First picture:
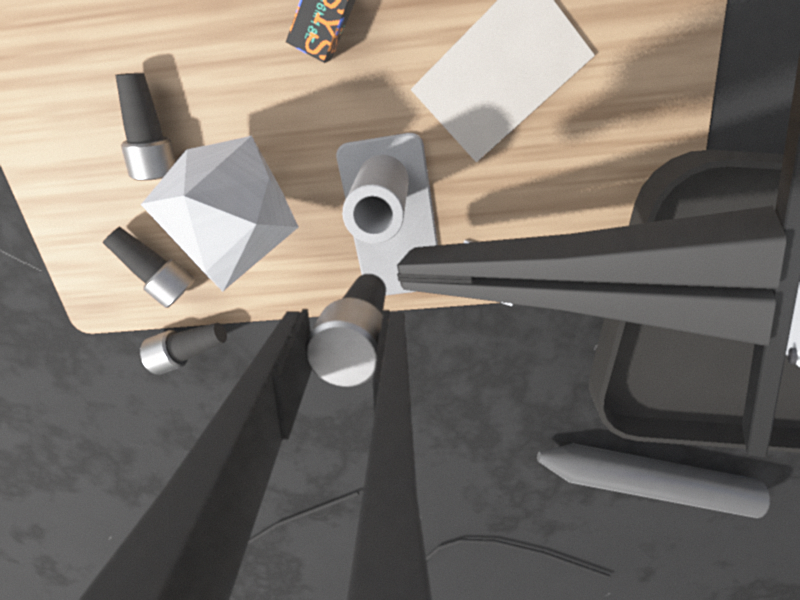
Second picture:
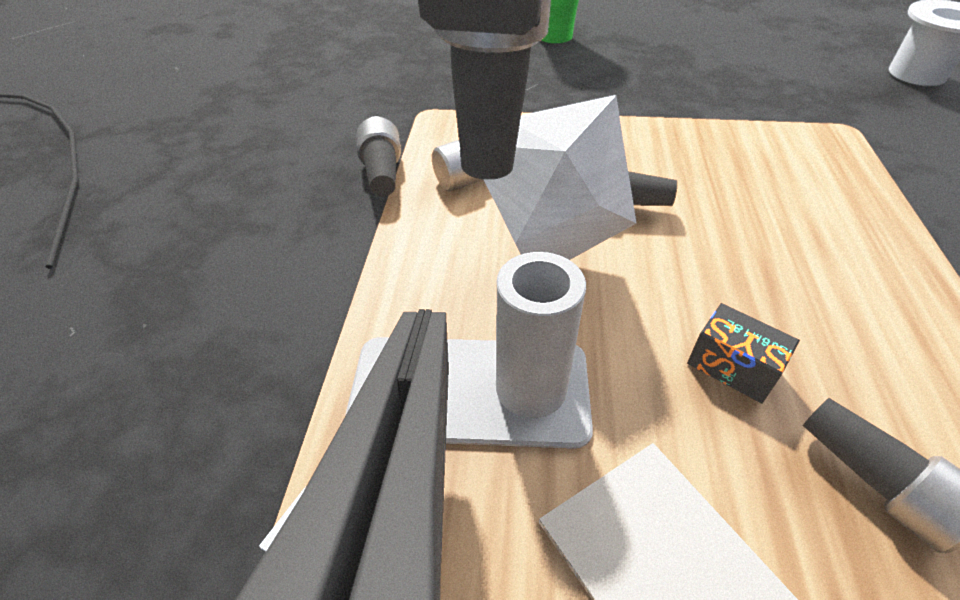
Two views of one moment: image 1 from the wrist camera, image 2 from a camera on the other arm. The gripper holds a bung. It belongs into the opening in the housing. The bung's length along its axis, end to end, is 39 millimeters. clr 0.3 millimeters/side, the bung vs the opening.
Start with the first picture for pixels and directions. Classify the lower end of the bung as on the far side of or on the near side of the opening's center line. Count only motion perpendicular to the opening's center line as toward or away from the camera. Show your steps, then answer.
The first picture: tip at x=369, y=288, opening at x=373, y=215
The second picture: tip at x=487, y=165, opening at x=541, y=281
Let g be the gap along the axis, d the offset away from the first picture's camera, and s the offset to the right in the first picture
s ≈ 4.9 mm
In the first picture it looks 21.8 mm out along the axis: 0.34 g + 0.94 d - 0.04 s = 21.8
In the second picture it looks 22.0 mm out along the axis: 0.7 g + 0.23 d - 0.67 s = 22.0
Solving: g = 32.3 mm, d = 11.7 mm
Answer: far side
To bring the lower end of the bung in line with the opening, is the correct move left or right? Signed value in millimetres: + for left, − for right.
+4.9
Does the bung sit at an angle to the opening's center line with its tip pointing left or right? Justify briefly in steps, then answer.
Tip at x=369, y=288
30 mm back along its center line: x=349, y=337
If it were straight, that would be at x=358, y=339
The difference has a component of 9.1 px left
At about 3.84 px/mm, that's 9.1 / 3.84 = 2.4 mm
Its tail end leans asin(2.4 / 30) = 5° that way, so its tip points right
Answer: right
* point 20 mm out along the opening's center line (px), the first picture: x=367, y=235
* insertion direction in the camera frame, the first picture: [0.05, -0.46, 0.88]
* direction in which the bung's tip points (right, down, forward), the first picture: [0.13, -0.45, 0.89]
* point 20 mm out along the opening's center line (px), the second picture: x=547, y=216
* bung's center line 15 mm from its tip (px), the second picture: x=489, y=92
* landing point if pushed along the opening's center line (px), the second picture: x=488, y=278
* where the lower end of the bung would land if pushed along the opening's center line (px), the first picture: x=378, y=249
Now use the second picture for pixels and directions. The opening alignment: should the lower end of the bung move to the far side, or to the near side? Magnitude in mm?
near side, 0.1 mm
